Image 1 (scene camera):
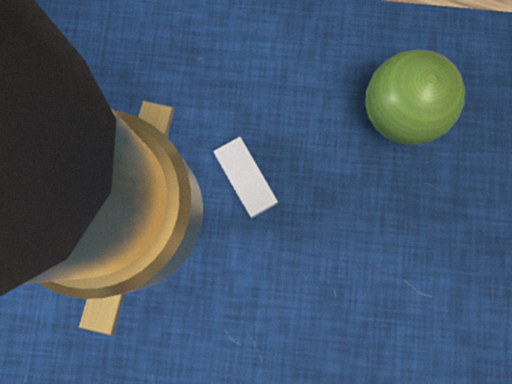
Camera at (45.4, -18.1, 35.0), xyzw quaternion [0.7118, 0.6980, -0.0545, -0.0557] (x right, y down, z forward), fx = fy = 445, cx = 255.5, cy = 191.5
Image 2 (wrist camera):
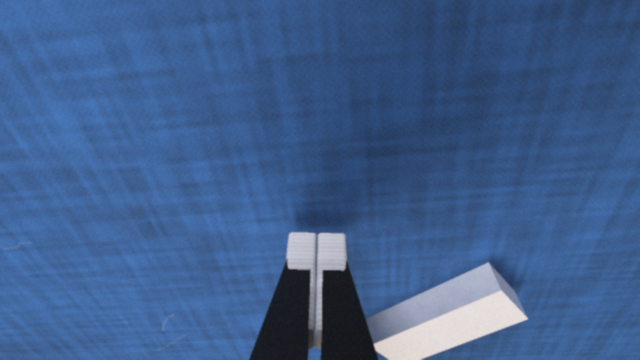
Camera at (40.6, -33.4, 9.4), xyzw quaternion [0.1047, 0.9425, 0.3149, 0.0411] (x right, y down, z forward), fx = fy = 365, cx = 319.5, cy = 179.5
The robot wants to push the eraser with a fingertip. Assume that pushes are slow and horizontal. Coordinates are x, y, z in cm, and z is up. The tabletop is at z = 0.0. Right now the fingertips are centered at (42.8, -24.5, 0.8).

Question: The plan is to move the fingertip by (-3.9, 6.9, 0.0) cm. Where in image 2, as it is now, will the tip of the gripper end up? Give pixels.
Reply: (439, 337)

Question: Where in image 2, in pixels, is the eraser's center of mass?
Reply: (440, 318)

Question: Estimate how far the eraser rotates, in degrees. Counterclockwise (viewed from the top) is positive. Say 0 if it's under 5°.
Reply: 43

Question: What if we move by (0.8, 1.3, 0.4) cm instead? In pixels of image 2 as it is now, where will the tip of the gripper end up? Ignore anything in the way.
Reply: (302, 280)

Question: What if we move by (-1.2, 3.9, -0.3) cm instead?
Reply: (368, 299)
